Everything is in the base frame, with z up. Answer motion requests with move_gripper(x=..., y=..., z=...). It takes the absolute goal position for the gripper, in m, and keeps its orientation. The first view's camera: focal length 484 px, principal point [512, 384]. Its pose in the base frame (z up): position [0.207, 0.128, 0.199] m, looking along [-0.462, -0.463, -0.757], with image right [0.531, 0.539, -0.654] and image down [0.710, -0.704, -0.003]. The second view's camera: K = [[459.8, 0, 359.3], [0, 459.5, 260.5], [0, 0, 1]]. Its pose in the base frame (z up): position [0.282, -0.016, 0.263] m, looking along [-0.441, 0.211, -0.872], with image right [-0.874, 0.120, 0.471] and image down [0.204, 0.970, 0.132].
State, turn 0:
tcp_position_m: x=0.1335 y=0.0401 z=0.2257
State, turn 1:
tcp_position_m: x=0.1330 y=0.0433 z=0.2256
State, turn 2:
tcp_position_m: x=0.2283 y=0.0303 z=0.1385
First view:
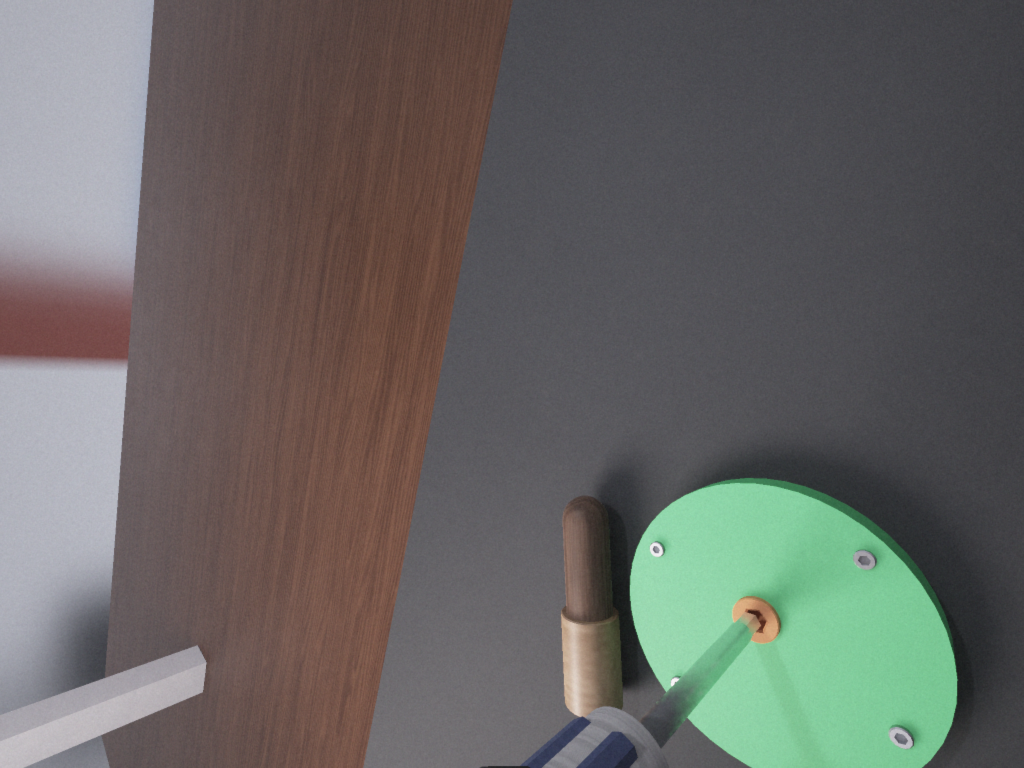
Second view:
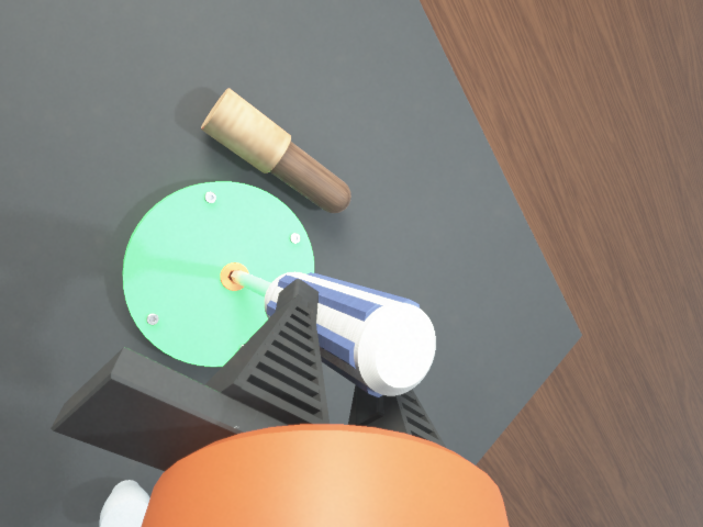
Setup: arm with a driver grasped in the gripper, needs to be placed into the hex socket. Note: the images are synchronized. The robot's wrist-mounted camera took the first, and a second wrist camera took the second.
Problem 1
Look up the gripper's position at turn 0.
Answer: x=0.1335 y=0.0401 z=0.2257
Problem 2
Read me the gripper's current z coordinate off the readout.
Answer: 0.1385
